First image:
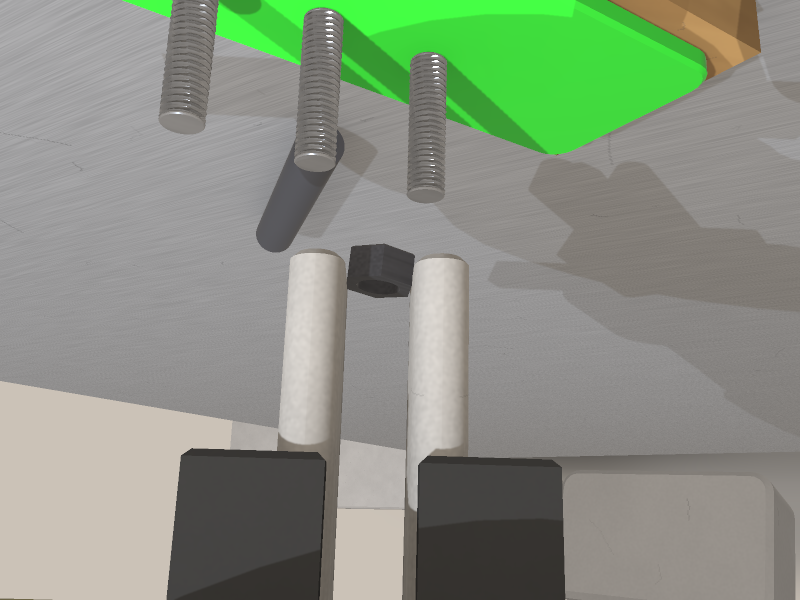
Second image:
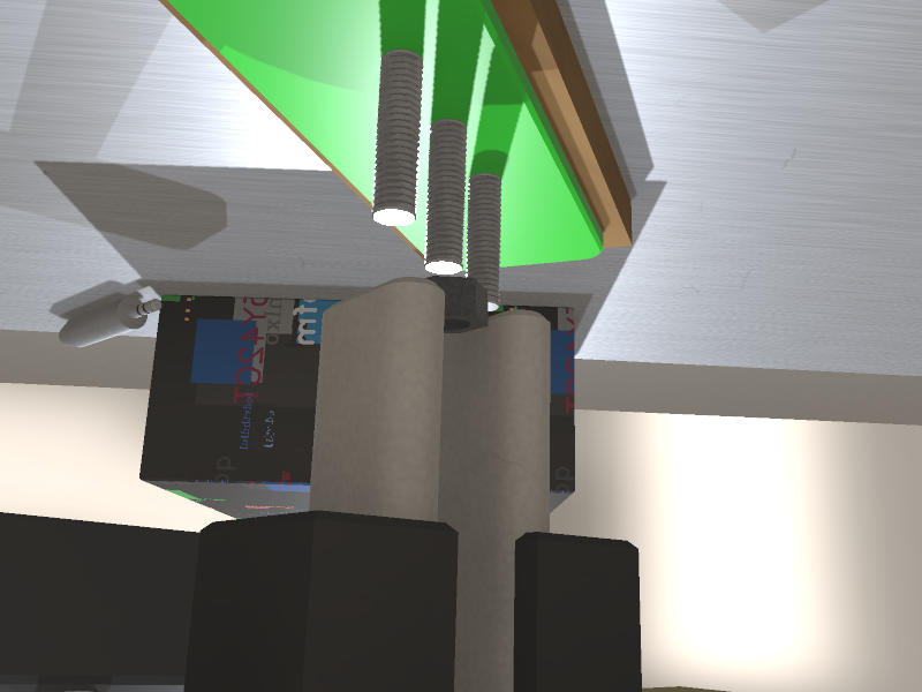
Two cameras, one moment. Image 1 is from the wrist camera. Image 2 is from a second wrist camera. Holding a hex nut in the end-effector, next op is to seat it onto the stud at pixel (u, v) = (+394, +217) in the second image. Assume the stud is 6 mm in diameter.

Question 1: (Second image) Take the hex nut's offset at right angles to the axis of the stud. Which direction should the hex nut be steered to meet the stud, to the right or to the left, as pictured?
It should be steered to the left.
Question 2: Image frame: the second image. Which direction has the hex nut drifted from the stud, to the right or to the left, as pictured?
It has drifted to the right.
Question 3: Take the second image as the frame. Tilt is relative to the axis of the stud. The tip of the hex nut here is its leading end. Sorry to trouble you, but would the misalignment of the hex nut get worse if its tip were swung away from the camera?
No
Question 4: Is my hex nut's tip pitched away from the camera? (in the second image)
No.
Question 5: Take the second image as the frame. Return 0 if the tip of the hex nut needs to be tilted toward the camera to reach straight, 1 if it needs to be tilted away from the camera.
1
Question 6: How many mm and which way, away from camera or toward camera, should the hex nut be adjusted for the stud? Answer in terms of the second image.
1 mm toward the camera.
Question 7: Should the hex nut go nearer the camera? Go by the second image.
Yes
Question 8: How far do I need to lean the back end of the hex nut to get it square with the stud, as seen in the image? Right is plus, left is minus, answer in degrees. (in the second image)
-3°
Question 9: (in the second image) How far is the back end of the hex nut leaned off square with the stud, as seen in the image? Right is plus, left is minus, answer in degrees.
3°
